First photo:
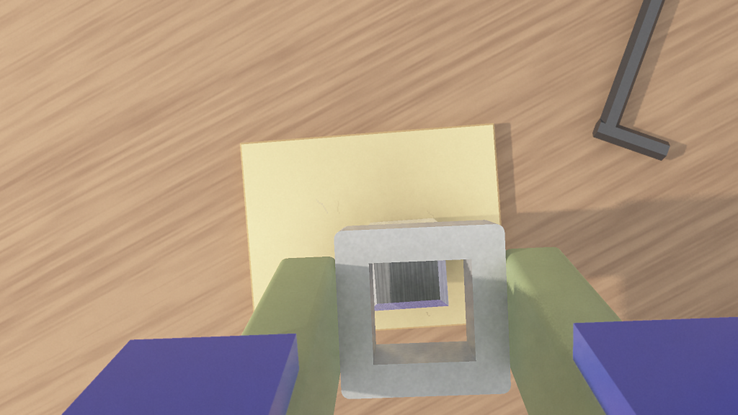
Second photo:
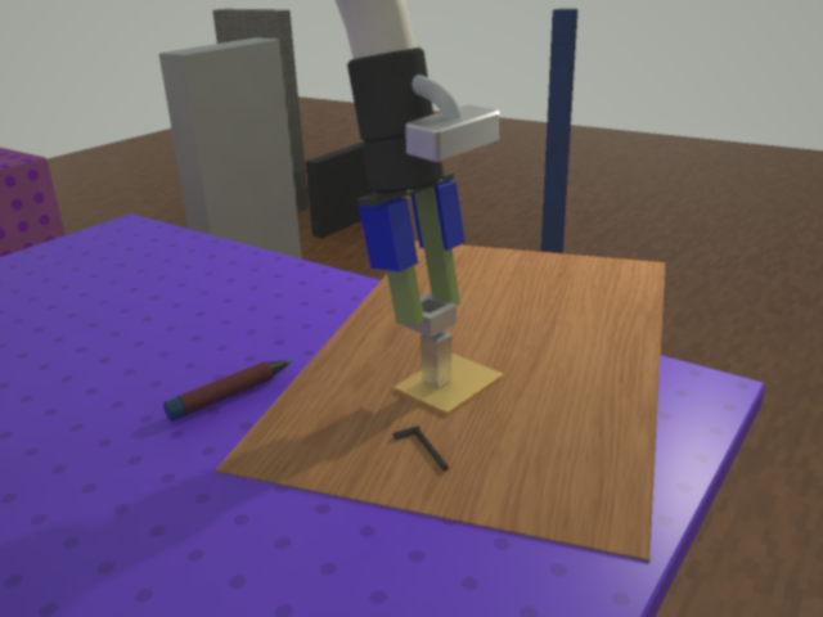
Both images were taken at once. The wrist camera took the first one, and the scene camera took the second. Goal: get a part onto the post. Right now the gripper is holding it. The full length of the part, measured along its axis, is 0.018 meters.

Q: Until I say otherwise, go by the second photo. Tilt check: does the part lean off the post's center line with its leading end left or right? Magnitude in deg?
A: 0°

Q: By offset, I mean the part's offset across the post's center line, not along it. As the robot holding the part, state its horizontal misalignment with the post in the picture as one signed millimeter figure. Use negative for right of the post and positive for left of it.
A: +5.8 mm

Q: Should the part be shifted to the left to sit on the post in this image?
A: No

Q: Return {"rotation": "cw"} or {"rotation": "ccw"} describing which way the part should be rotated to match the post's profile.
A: {"rotation": "ccw"}

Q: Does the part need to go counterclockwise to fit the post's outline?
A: Yes

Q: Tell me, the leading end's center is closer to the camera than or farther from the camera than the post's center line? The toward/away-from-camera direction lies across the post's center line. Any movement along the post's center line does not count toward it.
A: farther

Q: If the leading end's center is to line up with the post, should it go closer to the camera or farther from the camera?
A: closer
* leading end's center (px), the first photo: (419, 297)
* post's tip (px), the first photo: (406, 270)
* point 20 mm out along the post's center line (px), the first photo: (407, 281)
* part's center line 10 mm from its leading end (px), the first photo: (420, 305)
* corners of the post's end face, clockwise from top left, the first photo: (372, 240), (435, 236), (440, 299), (376, 303)
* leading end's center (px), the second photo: (429, 324)
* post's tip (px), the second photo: (436, 333)
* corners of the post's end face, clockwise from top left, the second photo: (423, 333), (435, 327), (448, 332), (437, 339)
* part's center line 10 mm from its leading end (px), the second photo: (429, 314)
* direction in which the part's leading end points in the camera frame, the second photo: [0.04, 0.90, 0.43]
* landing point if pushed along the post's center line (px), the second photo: (429, 332)
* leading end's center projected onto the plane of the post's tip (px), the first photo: (418, 292)

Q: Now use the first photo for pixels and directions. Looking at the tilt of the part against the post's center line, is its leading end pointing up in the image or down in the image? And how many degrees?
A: 0°
